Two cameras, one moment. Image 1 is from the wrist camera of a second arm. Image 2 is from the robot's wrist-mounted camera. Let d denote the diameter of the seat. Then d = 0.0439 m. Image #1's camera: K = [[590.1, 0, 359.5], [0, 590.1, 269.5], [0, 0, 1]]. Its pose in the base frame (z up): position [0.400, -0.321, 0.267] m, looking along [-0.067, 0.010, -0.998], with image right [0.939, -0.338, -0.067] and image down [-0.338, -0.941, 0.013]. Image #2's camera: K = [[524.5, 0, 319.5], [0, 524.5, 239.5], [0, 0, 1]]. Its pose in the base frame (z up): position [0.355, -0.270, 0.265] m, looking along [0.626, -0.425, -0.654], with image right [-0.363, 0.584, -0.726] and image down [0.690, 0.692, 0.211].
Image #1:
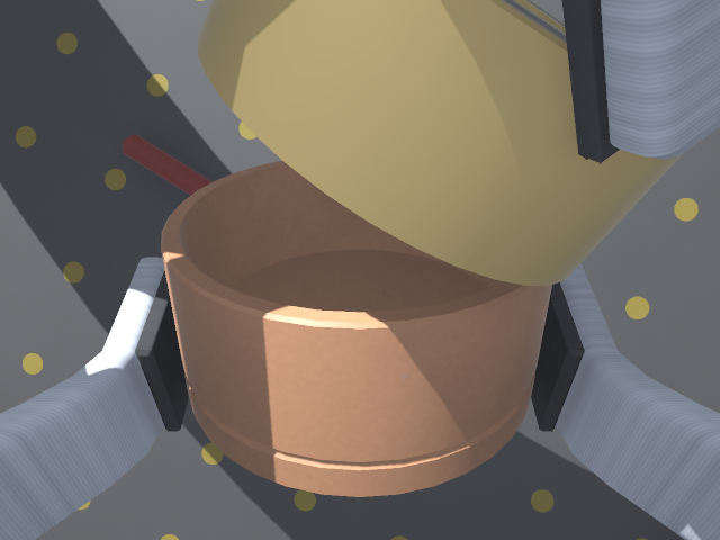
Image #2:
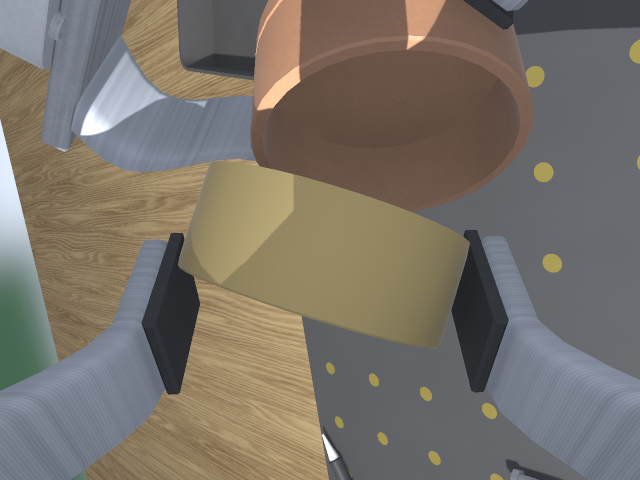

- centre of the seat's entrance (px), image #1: [359, 214]
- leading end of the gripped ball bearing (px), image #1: [402, 136]
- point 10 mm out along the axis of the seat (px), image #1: [359, 136]
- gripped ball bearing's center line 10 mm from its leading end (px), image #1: [457, 49]
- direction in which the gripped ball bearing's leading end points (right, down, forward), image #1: [-0.49, 0.72, 0.49]
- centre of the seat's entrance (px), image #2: [388, 147]
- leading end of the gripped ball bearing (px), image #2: [338, 208]
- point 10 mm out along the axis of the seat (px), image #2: [392, 196]
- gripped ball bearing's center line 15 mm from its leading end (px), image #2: [310, 295]
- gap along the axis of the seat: 12.4 mm
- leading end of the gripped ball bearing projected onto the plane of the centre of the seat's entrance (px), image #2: [336, 147]
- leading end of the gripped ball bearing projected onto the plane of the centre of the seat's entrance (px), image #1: [398, 243]
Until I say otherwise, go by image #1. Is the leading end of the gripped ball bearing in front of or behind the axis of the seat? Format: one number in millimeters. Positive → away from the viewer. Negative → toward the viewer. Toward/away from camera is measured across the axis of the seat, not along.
-7.8
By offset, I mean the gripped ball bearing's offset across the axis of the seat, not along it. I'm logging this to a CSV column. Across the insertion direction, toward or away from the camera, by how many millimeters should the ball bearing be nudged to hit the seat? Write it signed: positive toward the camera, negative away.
-7.8
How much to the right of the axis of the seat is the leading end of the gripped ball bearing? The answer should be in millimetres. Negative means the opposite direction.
+4.6
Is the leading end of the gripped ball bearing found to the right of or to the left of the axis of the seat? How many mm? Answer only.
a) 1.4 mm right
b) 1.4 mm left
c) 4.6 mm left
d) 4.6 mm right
d
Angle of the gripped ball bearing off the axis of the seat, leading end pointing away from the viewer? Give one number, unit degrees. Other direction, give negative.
+4
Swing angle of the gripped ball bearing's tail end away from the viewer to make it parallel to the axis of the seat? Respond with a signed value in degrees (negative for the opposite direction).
+4
